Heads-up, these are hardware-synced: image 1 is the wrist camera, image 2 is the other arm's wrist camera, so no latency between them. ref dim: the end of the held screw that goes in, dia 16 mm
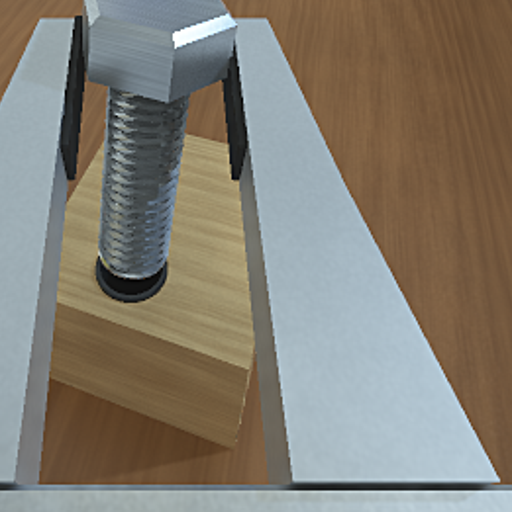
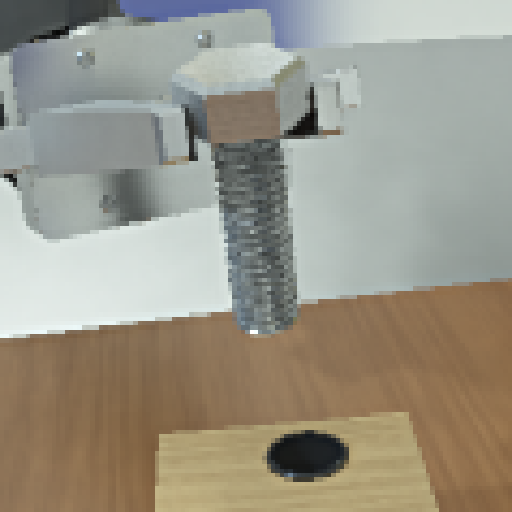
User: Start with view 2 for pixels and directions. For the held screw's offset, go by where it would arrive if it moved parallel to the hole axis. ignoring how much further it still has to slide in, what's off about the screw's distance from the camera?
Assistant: it's too far
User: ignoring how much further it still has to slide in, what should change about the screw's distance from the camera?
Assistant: make it closer
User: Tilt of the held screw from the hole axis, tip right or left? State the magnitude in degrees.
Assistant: Right, 2°
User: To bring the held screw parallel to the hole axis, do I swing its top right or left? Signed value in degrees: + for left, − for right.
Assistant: -2
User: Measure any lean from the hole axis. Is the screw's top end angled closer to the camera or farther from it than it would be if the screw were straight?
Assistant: It's angled closer to the camera.
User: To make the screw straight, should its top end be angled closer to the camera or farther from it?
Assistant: It should be angled farther from the camera.
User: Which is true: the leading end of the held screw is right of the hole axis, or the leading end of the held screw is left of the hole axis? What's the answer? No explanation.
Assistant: Left
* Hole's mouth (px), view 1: [131, 266]
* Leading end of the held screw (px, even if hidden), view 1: [132, 252]
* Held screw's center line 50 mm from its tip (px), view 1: [151, 64]
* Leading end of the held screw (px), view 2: [267, 318]
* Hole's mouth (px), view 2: [306, 452]
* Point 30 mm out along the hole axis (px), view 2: [300, 340]
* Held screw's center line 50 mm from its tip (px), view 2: [243, 123]
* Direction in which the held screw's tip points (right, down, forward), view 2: [0.07, 0.81, 0.58]
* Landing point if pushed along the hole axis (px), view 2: [275, 422]
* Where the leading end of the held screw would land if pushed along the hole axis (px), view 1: [135, 321]
